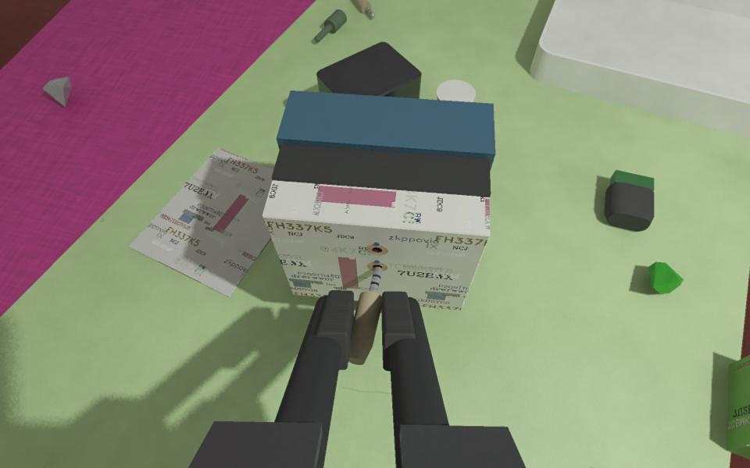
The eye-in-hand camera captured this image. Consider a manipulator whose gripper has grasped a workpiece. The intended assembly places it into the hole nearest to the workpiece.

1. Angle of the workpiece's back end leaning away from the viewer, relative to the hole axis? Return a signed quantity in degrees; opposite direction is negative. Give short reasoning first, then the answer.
If it were straight, the workpiece would be seen about 63° from end-on
It's seen about 58° from end-on
Its back end leans 63 - 58 = 5° toward the viewer, so its tip points away from the viewer
So: -5

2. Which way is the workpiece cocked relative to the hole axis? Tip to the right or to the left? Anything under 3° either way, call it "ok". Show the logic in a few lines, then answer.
Tip at (378, 268)
30 mm back along its center line: (362, 334)
If it were straight, that would be at (370, 338)
The difference has a component of 8.6 px to the left
At about 2.66 px/mm, that's 8.6 / 2.66 = 3.2 mm
Its back end leans asin(3.2 / 30) = 6° that way, so its tip points to the right
So: Right

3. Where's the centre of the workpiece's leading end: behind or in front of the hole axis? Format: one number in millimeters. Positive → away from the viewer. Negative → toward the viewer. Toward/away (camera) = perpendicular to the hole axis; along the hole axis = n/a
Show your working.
Tip at (378, 268), hole at (377, 266)
Gap along the axis ≈ 0.3 mm
Pushed straight in, it lands at (378, 267)
Its miss has a component of 0.6 px away from the viewer
Scale that way ≈ 1.12 px/mm
Offset = 0.6 / 1.12 = 0.5 mm
So: 0.5

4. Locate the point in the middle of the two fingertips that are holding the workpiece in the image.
(367, 306)

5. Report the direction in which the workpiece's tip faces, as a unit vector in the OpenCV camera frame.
[0.21, -0.78, 0.59]

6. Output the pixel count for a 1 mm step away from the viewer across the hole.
1.1

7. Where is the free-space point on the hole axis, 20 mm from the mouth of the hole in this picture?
(371, 312)
